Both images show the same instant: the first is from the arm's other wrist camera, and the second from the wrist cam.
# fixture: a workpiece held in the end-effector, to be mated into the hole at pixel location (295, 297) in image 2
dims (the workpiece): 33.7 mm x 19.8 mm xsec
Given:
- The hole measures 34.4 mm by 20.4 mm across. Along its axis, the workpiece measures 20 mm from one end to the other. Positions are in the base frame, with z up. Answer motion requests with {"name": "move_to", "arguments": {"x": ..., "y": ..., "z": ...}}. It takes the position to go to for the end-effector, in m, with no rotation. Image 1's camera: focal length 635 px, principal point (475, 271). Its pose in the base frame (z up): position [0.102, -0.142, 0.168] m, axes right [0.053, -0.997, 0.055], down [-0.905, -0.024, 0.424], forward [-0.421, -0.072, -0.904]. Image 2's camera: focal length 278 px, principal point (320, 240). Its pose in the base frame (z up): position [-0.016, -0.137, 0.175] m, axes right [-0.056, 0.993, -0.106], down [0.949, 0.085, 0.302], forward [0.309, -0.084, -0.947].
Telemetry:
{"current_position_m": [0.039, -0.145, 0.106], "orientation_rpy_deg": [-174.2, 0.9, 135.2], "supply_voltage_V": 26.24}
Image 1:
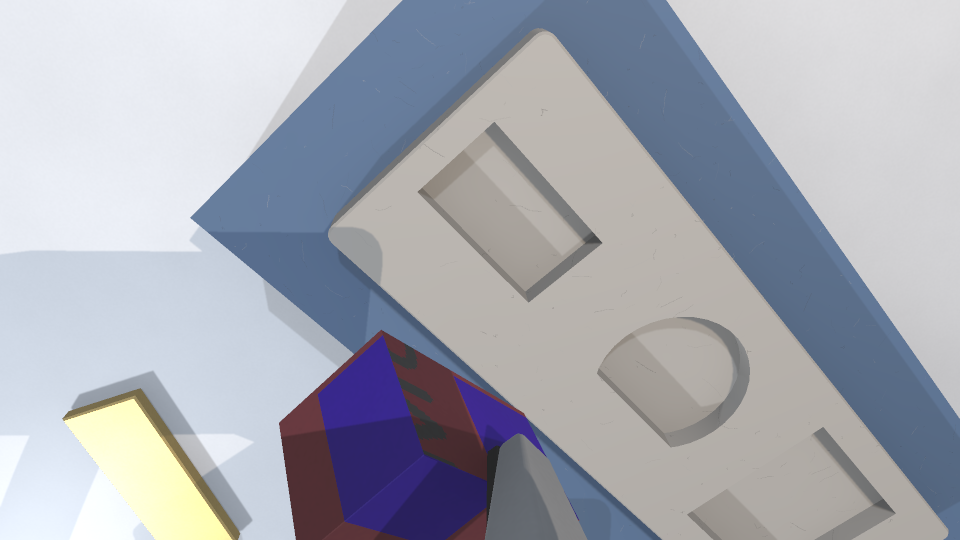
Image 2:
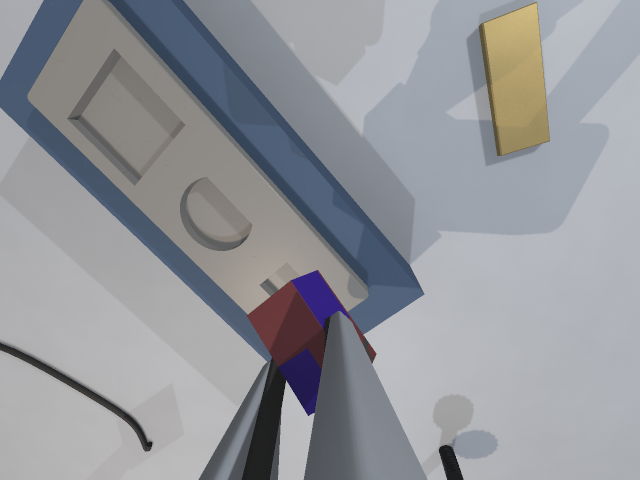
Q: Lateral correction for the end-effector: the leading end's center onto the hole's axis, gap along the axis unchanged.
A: {"name": "move_to", "arguments": {"x": 0.055, "y": -0.164, "z": 0.106}}

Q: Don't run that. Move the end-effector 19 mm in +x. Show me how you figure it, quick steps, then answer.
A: Now at [0.039, -0.145, 0.106]
Move by [0.019, 0.000, 0.000]
x: 0.039 + 0.019 = 0.058
y: -0.145 + 0.000 = -0.145
z: 0.106 + 0.000 = 0.106
=> {"name": "move_to", "arguments": {"x": 0.058, "y": -0.145, "z": 0.106}}
